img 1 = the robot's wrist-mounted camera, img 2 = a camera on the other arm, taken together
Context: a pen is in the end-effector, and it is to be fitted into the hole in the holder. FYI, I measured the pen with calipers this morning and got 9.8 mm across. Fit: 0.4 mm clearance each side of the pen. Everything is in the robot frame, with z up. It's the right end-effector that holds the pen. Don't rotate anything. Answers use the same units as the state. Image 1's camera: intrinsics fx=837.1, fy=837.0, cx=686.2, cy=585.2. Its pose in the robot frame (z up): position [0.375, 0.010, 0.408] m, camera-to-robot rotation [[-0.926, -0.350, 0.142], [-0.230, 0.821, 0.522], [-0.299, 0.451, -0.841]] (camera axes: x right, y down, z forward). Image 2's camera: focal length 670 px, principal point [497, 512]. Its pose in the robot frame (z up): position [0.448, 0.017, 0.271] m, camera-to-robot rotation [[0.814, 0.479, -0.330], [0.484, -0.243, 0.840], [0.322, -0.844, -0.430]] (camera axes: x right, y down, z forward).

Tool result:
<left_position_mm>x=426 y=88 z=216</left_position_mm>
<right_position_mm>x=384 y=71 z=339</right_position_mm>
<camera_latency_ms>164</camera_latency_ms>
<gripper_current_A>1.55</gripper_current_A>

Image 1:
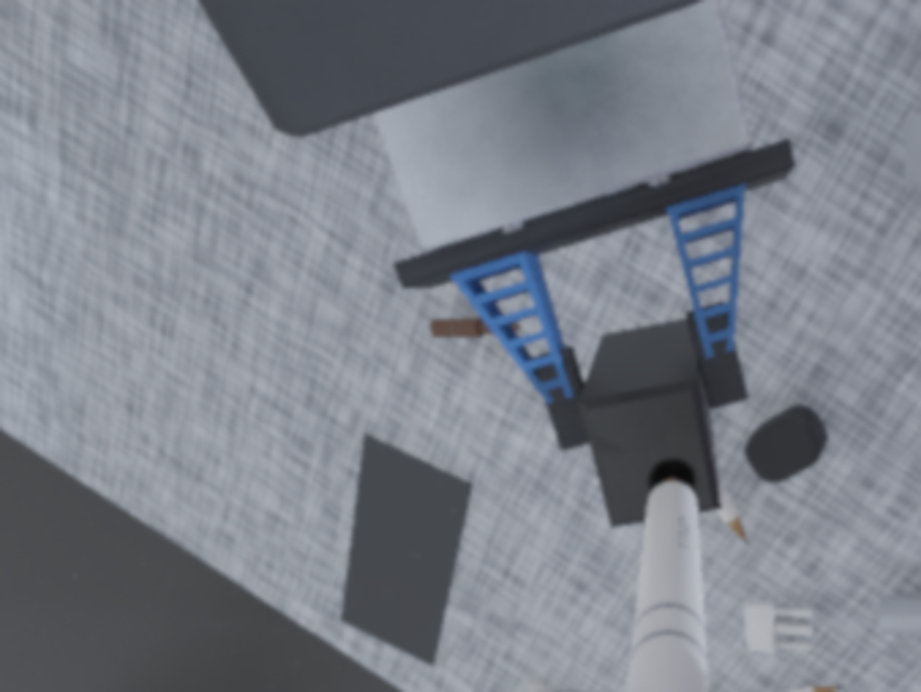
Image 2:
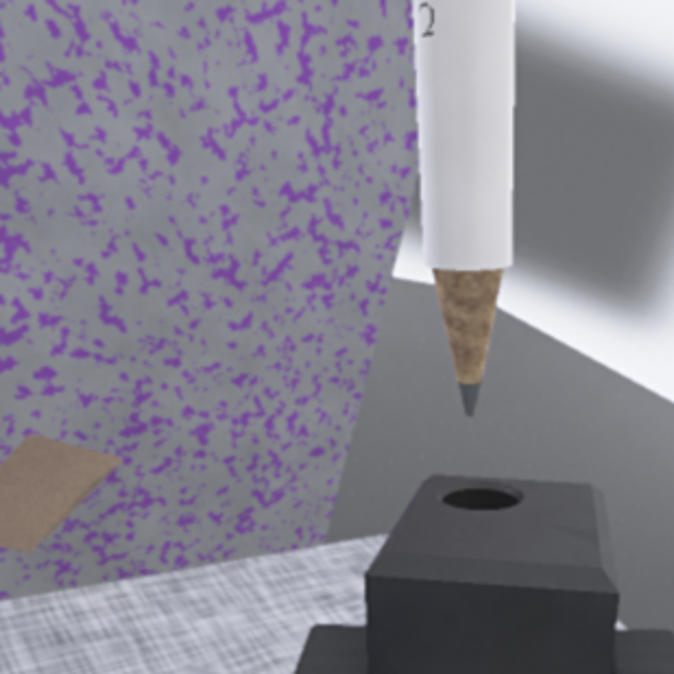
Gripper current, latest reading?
1.55 A
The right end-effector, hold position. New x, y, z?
x=384 y=71 z=339
